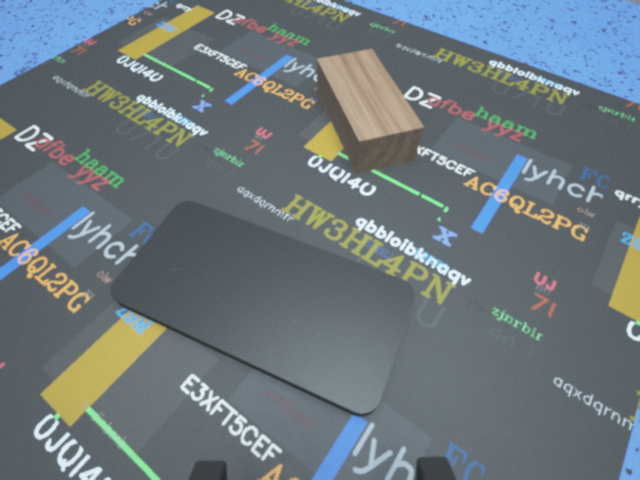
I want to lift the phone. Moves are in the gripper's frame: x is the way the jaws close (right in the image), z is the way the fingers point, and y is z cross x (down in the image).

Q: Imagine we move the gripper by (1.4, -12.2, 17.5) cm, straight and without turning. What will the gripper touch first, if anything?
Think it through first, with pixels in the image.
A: Path of the gripper's tip: (321, 470) to (338, 105)
Height above the table: 4.6 cm to 0.9 cm
After 16.1 cm, a finger hits the block at (385, 142).
Answer: The block

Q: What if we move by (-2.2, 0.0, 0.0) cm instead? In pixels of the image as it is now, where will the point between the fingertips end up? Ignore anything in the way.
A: (245, 471)
